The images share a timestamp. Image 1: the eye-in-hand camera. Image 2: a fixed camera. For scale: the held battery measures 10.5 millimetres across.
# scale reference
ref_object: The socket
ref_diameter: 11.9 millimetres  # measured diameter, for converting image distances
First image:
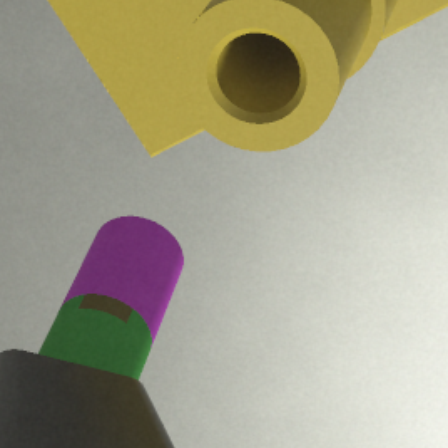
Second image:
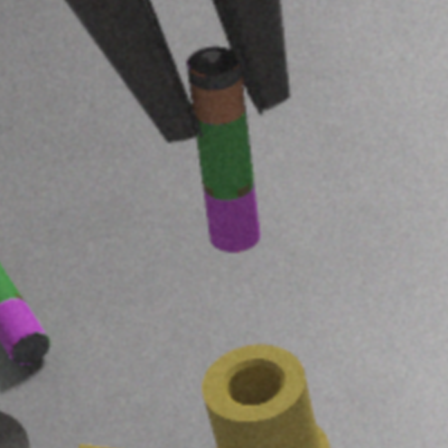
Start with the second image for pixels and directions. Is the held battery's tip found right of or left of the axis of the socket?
right

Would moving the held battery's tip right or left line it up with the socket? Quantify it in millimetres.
3.4 mm left

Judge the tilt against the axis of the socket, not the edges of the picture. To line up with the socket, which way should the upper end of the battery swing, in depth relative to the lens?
Toward the lens

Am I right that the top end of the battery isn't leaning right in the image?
No

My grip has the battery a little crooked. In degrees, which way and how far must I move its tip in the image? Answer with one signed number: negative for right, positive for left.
-5°

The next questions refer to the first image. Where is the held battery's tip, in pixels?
[139, 251]

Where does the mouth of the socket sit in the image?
[255, 76]

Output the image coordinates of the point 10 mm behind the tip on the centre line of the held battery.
[114, 308]

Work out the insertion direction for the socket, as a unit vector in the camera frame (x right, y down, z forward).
[0.39, -0.55, 0.74]

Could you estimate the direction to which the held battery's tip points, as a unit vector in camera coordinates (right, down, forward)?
[0.34, -0.66, 0.67]

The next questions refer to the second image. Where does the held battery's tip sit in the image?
[235, 238]

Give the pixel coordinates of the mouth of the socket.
[253, 382]

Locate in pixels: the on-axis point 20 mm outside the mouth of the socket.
[238, 319]

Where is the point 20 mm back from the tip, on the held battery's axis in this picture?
[225, 160]

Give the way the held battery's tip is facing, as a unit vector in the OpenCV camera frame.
[-0.03, 0.71, 0.71]

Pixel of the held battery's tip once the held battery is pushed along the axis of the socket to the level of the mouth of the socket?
[269, 381]

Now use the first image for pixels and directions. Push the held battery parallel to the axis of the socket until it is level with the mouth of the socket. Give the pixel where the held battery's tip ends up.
[239, 93]

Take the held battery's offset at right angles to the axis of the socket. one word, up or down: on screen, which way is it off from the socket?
down

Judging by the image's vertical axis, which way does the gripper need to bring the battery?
Up

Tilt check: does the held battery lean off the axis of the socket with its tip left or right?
left

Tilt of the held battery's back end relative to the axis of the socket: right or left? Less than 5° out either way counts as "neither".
neither
